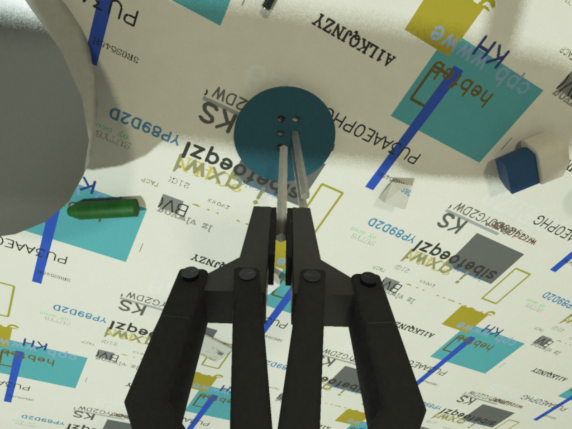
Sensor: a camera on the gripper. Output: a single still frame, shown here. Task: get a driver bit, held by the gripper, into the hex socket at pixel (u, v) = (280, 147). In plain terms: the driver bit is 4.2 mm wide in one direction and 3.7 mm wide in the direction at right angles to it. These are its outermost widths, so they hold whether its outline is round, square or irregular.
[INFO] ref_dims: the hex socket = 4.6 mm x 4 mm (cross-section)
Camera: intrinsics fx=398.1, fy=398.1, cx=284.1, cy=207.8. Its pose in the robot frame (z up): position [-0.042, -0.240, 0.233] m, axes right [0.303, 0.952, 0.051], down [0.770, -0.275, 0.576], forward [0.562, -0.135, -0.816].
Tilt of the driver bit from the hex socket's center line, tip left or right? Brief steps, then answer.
Tip at [283, 148]
50 mm back along its center line: [281, 205]
If it were straight, that would be at [290, 209]
The difference has a component of 7.8 px left
At about 2.66 px/mm, that's 7.8 / 2.66 = 2.9 mm
Its rear end leans asin(2.9 / 50) = 3° that way, so its tip points right
Final answer: Right
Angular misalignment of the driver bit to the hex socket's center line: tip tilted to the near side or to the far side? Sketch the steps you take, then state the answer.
Tip at [283, 148]
50 mm back along its center line: [281, 205]
If it were straight, that would be at [290, 209]
The difference has a component of 4.3 px to the near side
At about 2.18 px/mm, that's 4.3 / 2.18 = 2.0 mm
Its rear end leans asin(2.0 / 50) = 2° that way, so its tip points to the far side
Final answer: Far side
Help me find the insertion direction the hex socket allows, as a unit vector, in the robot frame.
[0.00, 0.00, -1.00]
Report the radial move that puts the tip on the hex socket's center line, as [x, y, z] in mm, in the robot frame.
[17.8, -5.8, 0.0]
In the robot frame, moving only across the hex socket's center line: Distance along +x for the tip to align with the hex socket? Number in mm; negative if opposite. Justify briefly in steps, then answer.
Move right ≈ -1.8 mm, along [0.22, 0.98, 0.00]
Move to the far side ≈ 18.6 mm, along [0.98, -0.22, 0.00]
x: -1.8 × 0.22 + 18.6 × 0.98 = 17.8 mm
Final answer: 17.8
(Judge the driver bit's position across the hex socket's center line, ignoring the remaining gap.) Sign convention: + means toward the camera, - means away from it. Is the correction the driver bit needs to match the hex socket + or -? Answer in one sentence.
The correction is -.
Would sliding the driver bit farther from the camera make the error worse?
No
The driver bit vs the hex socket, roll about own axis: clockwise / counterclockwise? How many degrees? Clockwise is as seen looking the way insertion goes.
Unclear from this view: probably between 7° clockwise and 29° counterclockwise. I'd look again from closer, or from another side.
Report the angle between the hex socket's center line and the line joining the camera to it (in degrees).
27
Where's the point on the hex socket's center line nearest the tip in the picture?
[283, 182]
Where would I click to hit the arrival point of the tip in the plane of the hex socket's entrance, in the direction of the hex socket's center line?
[280, 117]
